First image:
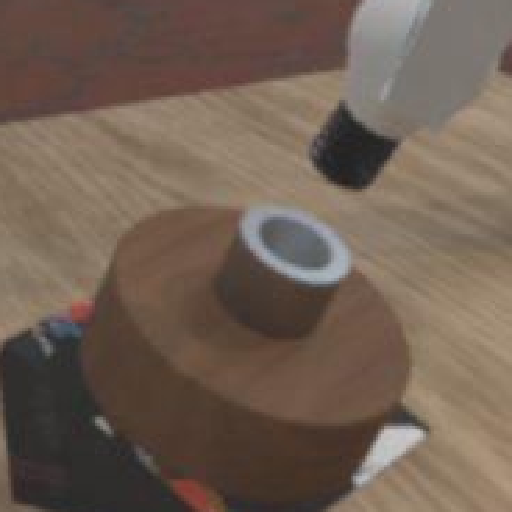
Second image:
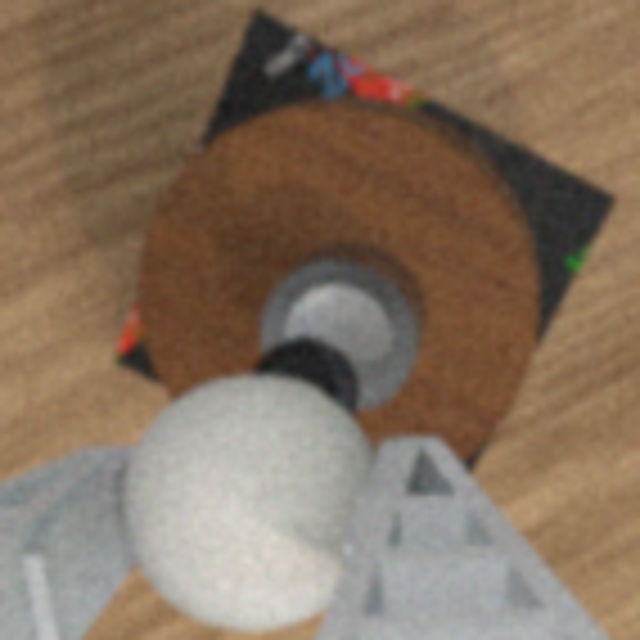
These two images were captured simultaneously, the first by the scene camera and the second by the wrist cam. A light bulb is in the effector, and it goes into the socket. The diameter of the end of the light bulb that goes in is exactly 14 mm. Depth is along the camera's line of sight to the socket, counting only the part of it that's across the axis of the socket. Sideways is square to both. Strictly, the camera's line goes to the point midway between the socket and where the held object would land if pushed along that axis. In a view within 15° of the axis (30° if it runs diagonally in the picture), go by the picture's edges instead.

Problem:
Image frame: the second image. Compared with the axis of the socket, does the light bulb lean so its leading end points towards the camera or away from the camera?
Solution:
towards
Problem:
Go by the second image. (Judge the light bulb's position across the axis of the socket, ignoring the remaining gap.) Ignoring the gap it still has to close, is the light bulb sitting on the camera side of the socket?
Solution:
No
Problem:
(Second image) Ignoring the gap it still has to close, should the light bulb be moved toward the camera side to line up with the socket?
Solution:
Yes
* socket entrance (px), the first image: (295, 243)
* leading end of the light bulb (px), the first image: (338, 167)
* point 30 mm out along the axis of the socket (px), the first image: (357, 120)
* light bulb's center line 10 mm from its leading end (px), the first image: (366, 128)
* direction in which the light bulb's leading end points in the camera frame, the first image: [-0.45, 0.72, 0.52]
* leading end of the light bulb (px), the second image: (308, 384)
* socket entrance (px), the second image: (339, 338)
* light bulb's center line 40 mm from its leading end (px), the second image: (234, 550)
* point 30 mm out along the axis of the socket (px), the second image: (298, 404)
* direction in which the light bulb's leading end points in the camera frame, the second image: [0.01, -0.46, 0.89]
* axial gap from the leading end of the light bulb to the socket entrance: 20 mm
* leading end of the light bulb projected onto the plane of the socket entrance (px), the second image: (334, 342)
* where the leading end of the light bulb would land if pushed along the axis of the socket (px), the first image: (298, 246)
